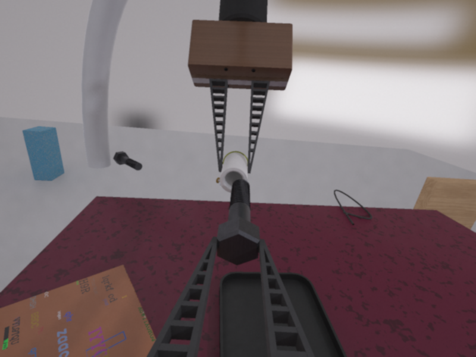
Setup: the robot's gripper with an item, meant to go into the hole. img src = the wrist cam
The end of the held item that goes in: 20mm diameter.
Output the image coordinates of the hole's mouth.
(233, 180)
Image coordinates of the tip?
(240, 186)
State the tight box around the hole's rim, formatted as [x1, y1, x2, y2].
[224, 172, 243, 189]
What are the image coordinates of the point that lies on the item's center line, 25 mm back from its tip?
(240, 199)
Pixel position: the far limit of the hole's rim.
(232, 189)
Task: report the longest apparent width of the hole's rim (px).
19 px
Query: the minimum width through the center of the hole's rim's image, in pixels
17 px
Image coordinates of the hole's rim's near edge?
(234, 172)
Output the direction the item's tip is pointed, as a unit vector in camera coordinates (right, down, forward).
[0.03, -0.47, 0.88]
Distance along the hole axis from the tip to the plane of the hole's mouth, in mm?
Unclear from this far: roughly 1 to 28 mm. A closer look would settle it.
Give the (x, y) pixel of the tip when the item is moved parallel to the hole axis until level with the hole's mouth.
(241, 183)
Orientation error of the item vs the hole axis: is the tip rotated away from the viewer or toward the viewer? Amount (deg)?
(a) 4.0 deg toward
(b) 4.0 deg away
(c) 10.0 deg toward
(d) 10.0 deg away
a
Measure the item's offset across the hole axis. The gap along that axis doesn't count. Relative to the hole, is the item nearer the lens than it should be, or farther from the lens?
Farther
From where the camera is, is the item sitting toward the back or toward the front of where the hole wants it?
back
